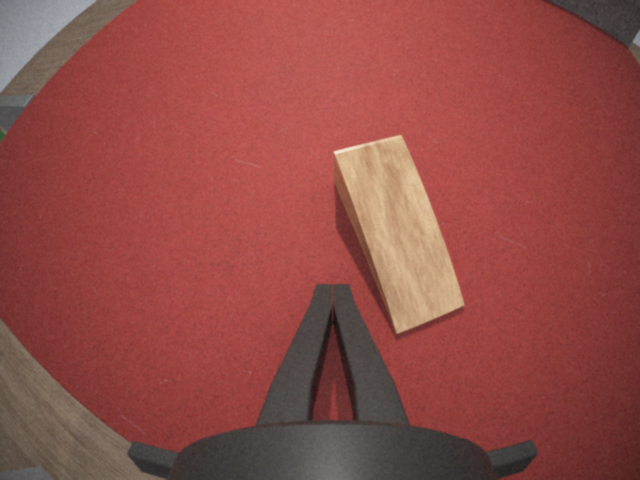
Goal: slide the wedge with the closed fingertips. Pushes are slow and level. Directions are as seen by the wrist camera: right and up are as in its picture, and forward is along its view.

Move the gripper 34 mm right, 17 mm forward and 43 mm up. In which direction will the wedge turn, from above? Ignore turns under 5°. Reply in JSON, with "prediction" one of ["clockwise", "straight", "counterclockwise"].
{"prediction": "counterclockwise"}

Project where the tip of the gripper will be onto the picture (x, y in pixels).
(388, 215)

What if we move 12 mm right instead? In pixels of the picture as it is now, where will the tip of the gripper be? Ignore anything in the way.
(355, 294)
